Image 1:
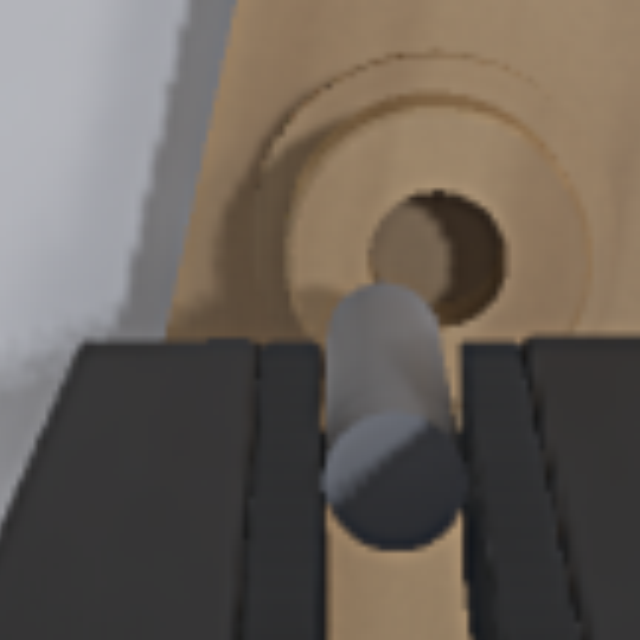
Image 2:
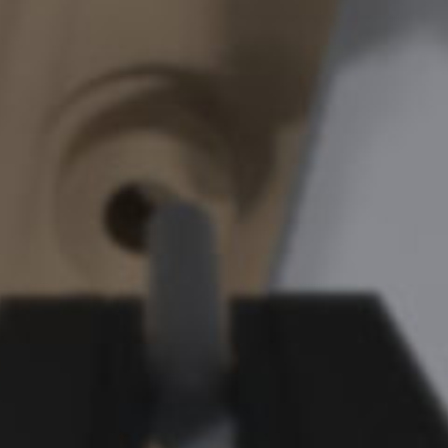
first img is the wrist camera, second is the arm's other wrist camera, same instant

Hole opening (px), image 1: (437, 259)
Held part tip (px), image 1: (383, 337)
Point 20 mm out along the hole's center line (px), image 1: (453, 328)
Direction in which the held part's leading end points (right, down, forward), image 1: [0.13, -0.05, 0.99]
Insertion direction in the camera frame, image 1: [0.13, -0.05, 0.99]
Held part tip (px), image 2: (180, 231)
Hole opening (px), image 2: (144, 217)
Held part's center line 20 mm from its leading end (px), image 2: (186, 349)
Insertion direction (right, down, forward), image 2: [0.11, -0.32, 0.94]
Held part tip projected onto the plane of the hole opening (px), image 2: (178, 190)
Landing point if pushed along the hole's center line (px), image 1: (380, 307)
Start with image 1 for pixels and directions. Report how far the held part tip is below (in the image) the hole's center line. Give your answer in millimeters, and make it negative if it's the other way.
2.6
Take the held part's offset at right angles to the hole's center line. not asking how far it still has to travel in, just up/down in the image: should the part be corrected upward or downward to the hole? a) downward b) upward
b
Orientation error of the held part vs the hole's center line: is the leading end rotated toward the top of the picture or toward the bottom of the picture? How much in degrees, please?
0°
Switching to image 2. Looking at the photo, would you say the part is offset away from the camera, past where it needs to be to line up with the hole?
No
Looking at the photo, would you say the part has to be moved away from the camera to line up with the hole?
Yes
